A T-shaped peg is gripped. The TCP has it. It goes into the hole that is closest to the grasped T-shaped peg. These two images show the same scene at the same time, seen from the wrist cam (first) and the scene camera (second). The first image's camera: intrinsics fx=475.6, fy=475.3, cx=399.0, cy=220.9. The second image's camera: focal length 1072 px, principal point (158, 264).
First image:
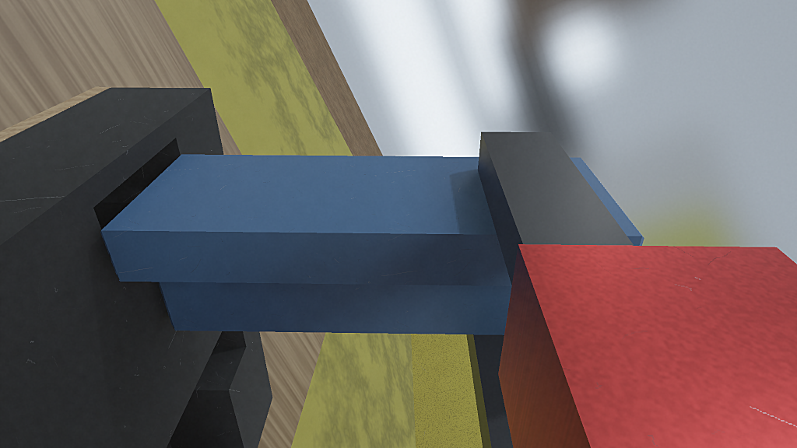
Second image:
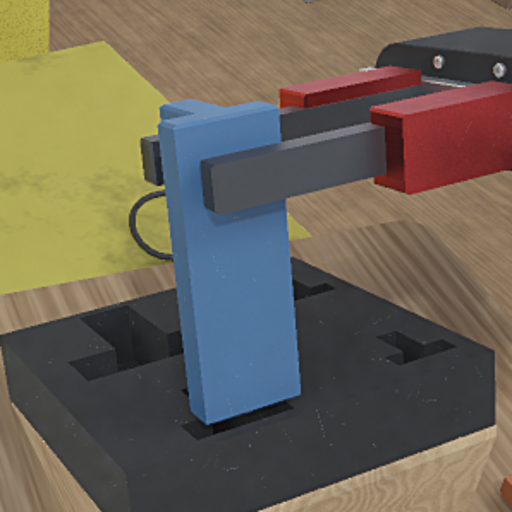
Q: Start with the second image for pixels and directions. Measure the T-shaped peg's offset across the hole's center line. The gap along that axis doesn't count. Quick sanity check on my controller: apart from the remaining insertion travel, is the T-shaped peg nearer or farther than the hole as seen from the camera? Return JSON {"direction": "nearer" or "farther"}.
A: {"direction": "farther"}

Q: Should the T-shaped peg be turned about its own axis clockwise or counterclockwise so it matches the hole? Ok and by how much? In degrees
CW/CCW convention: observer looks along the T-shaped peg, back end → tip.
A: 0°

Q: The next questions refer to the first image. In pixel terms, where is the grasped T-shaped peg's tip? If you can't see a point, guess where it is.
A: (163, 255)

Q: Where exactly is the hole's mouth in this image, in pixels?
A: (161, 237)

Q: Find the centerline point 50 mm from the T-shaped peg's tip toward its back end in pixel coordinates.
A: (363, 257)

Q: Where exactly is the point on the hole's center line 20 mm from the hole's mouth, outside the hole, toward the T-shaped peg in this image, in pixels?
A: (239, 238)

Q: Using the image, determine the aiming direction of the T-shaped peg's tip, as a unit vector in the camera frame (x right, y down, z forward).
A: [-1.00, -0.01, 0.01]

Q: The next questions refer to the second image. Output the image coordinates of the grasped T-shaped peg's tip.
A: (229, 392)

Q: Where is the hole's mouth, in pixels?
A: (220, 403)

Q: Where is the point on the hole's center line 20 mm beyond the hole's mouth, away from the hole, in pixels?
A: (215, 353)

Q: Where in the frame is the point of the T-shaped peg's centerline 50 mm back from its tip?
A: (216, 265)

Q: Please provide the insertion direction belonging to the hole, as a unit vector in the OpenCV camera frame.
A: [0.11, 0.94, 0.33]

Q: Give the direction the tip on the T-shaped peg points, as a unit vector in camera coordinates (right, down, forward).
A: [0.11, 0.94, 0.33]

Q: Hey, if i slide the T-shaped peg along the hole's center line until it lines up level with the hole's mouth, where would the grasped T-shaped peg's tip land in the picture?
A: (229, 397)

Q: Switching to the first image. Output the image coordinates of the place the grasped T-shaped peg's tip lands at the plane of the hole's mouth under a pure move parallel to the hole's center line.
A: (155, 255)
